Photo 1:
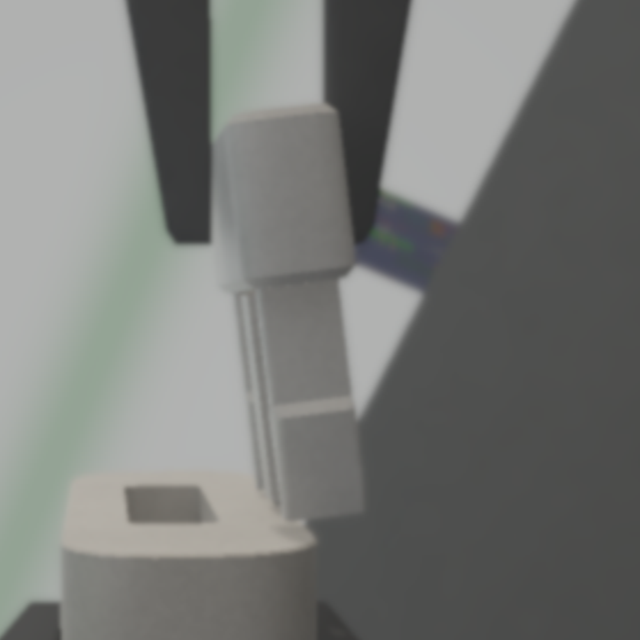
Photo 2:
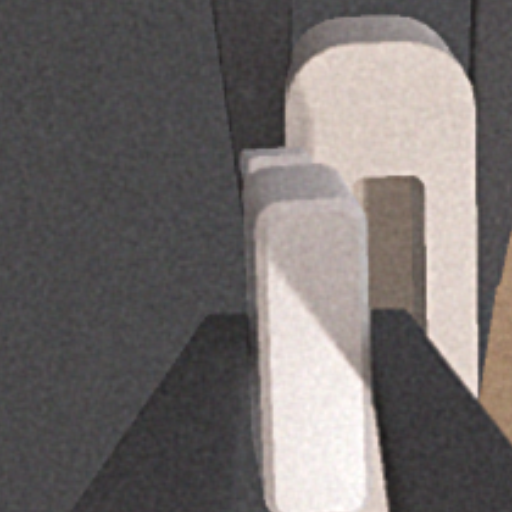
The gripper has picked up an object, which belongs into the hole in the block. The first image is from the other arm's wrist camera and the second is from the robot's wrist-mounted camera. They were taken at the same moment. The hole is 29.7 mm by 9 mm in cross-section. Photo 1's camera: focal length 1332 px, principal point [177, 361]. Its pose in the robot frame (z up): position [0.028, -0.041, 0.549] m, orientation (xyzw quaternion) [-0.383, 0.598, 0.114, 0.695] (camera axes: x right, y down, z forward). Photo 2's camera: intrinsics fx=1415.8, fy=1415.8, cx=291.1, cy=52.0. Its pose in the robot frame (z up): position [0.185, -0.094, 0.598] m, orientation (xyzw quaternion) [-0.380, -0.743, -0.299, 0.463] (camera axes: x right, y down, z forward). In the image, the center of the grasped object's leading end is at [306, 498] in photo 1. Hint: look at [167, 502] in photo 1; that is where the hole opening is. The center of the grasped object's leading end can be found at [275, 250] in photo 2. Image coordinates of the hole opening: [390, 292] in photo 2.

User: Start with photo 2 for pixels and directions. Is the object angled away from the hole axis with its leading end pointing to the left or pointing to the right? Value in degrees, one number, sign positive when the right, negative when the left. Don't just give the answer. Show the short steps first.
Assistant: Leading end at [275, 250]
30 mm back along its center line: [305, 335]
If it were straight, that would be at [271, 337]
The difference has a component of 33.9 px to the right
At about 9.78 px/mm, that's 33.9 / 9.78 = 3.5 mm
Its back end leans asin(3.5 / 30) = 7° that way, so its leading end points to the left
Answer: -7
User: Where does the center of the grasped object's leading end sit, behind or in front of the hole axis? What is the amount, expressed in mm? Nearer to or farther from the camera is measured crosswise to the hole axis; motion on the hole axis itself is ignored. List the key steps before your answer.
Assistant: Photo 2: leading end at [275, 250], hole at [390, 292]
Photo 1: leading end at [306, 498], hole at [167, 502]
Let g be the gap along the axis, d the offset away from photo 2's camera, and s the offset to the right in photo 2
s ≈ -13.7 mm
In photo 2 it looks -7.8 mm out along the axis: 0.33 g + 0.94 d + 0.11 s = -7.8
In photo 1 it looks 0.3 mm out along the axis: 0.99 g + 0.14 d - 0.02 s = 0.3
Solving: g = 1.0 mm, d = -7.1 mm
Answer: 7.1 mm in front
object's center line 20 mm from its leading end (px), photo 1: [283, 307]
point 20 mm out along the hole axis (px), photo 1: [165, 317]
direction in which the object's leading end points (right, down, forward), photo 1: [0.12, 0.99, 0.04]
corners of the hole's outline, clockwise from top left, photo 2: [351, 177], [424, 175], [428, 404], [357, 406]
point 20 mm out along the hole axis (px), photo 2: [403, 351]
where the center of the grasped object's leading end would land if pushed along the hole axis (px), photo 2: [275, 247]
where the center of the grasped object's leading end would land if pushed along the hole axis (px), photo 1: [306, 508]
